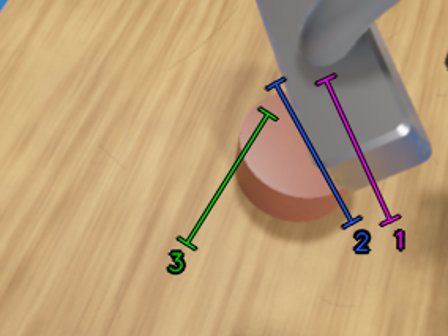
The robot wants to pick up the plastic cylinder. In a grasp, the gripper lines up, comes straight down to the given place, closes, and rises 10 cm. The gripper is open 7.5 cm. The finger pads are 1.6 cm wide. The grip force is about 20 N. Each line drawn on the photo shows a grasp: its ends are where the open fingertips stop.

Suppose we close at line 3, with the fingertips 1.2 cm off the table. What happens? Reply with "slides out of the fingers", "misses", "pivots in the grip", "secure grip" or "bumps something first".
bumps something first
